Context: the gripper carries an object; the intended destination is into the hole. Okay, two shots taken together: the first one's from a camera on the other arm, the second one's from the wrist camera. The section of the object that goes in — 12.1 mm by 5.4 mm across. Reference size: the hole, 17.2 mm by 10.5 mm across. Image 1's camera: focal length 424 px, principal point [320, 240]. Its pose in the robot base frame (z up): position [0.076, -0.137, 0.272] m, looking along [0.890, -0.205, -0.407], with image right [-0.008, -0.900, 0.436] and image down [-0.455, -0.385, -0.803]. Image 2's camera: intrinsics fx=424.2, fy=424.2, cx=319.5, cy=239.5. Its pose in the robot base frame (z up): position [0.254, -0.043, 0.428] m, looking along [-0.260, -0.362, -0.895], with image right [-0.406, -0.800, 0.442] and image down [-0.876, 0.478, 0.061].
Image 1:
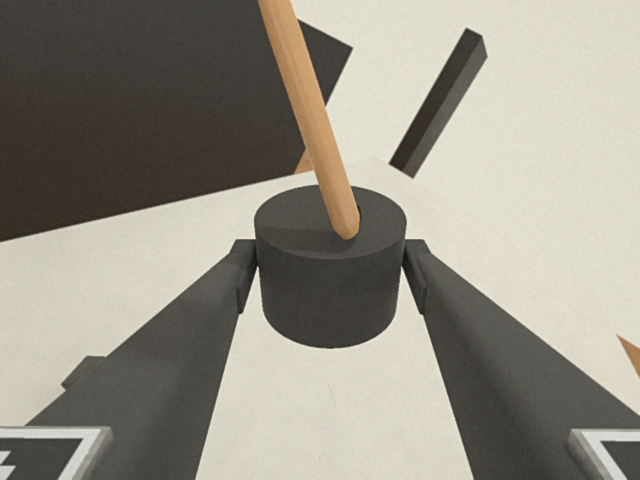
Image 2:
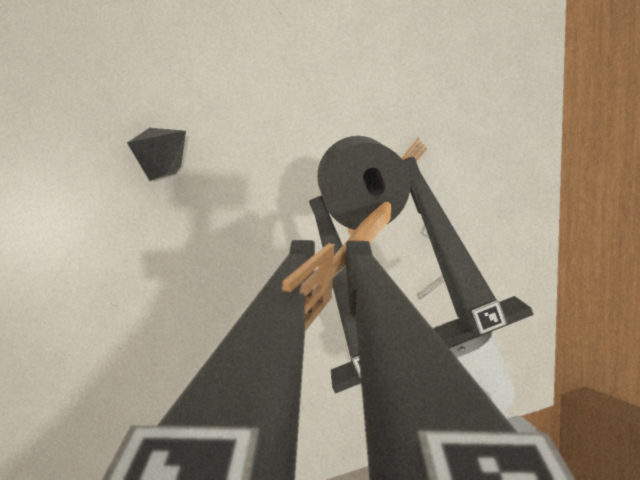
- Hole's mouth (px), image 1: [345, 213]
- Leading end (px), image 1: [351, 234]
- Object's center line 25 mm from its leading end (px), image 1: [324, 154]
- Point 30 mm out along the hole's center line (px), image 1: [348, 126]
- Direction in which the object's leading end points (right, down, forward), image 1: [0.32, 0.90, 0.28]
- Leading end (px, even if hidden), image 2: [387, 211]
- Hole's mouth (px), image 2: [374, 182]
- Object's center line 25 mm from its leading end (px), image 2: [379, 219]
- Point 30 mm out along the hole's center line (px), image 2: [386, 195]
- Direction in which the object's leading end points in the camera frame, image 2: [0.31, -0.23, 0.92]
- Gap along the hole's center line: 2.7 mm
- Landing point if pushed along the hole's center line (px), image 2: [386, 209]
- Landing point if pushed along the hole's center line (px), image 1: [350, 242]

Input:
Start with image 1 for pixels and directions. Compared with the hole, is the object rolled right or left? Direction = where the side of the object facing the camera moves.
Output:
Left

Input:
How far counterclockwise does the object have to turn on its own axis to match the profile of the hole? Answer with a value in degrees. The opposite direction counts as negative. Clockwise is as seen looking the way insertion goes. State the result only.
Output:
24.0

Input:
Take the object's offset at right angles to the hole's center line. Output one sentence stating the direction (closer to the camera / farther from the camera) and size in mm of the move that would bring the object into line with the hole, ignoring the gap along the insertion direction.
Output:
Move it 18.1 mm farther from the camera.

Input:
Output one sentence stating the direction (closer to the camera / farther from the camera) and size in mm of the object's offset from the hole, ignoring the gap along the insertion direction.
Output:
The object is 18.1 mm closer to the camera.

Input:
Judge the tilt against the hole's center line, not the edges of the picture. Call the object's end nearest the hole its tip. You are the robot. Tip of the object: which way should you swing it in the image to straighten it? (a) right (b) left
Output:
b

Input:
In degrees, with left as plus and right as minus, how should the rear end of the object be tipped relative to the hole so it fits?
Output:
-19.4°

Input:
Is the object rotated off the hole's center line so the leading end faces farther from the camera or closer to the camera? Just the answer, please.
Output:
Closer

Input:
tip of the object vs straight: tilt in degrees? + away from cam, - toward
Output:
-13.4°
